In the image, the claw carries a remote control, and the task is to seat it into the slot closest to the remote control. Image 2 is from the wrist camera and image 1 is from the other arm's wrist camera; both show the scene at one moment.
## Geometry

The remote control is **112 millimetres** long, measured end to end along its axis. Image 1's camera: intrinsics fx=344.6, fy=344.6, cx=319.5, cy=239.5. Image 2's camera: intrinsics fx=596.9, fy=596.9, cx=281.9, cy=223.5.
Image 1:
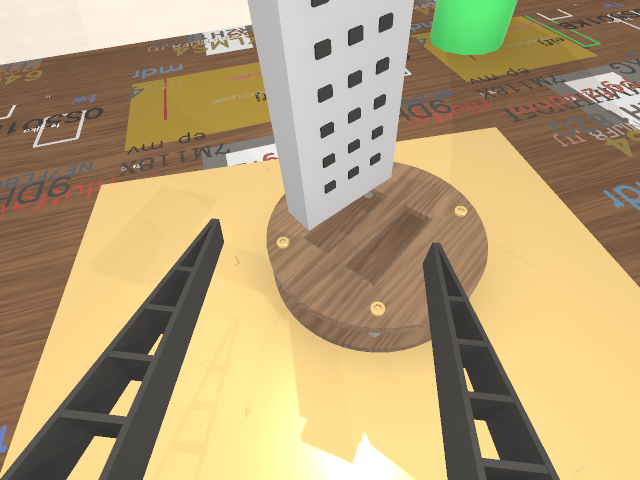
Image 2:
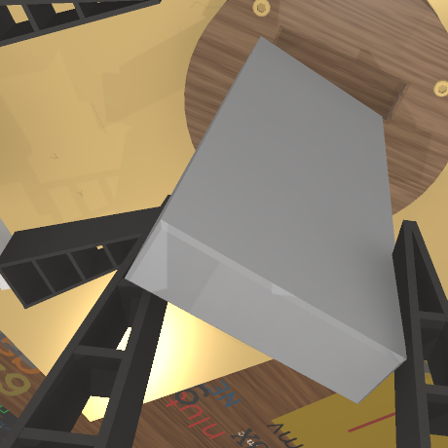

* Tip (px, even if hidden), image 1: (341, 195)
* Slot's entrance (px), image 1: (347, 214)
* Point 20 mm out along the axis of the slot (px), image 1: (348, 183)
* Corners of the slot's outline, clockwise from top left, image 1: (303, 236), (364, 182), (388, 194), (327, 252)
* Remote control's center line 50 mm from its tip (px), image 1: (339, 80)
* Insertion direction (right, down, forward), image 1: [0.05, 0.63, 0.77]
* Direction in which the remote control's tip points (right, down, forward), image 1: [0.06, 0.62, 0.78]
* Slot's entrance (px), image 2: (336, 76)
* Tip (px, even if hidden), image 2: (311, 93)
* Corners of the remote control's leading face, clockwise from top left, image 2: (262, 39), (378, 116), (356, 144), (243, 70)
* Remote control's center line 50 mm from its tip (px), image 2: (298, 159)
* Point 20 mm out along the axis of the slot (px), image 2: (335, 96)
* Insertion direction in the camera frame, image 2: [0.09, -0.53, 0.85]
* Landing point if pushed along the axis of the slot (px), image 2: (313, 74)
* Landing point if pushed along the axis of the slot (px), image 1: (341, 225)

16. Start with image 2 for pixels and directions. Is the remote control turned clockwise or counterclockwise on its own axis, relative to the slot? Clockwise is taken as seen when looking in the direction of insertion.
Clockwise

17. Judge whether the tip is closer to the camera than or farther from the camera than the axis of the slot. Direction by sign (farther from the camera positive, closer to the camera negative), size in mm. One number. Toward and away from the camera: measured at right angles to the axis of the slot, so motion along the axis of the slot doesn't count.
-0.3

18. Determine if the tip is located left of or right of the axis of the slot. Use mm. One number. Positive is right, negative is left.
-7.9

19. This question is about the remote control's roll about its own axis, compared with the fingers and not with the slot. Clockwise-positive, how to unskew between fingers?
-27°

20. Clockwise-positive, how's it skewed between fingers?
+27°

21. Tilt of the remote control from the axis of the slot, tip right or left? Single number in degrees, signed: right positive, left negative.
+1

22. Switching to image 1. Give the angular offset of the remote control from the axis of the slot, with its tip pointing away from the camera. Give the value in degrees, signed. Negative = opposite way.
+1

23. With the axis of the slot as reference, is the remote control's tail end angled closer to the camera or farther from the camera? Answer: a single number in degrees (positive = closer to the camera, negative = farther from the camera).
+1

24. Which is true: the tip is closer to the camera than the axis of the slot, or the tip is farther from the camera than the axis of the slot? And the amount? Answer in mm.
Closer, 7.4 mm

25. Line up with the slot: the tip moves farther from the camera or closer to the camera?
Farther
